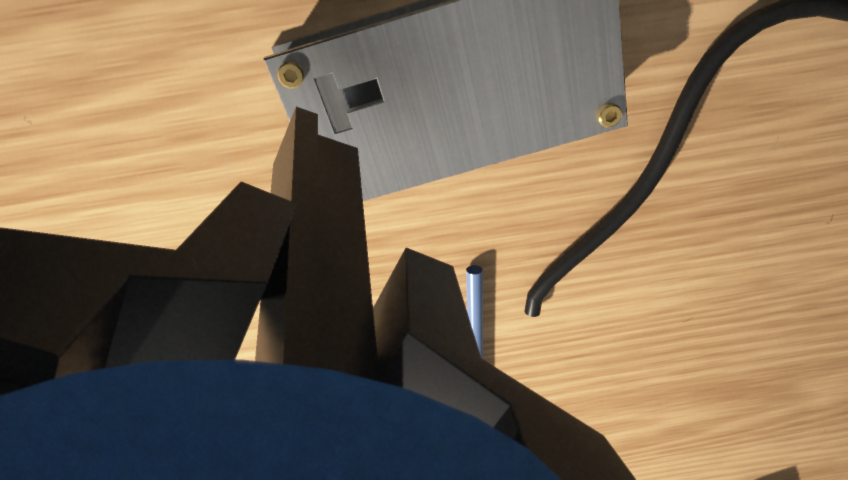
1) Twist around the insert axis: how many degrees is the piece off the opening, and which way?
41°, clockwise
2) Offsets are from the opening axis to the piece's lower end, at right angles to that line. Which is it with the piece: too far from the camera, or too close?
Too far from the camera, 2 mm.
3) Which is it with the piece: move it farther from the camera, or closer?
Move it closer to the camera, 2 mm.
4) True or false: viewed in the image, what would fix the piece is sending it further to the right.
True
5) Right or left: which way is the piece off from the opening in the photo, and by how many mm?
Left, 6 mm
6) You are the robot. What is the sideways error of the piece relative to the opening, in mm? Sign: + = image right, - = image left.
-6 mm
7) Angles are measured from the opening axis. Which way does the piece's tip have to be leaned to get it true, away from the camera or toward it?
Away
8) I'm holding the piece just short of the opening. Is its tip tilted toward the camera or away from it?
Toward the camera.
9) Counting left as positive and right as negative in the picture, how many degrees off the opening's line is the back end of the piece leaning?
-6°
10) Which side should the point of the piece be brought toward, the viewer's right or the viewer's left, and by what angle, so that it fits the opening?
The viewer's right, 6°
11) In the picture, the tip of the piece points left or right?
left
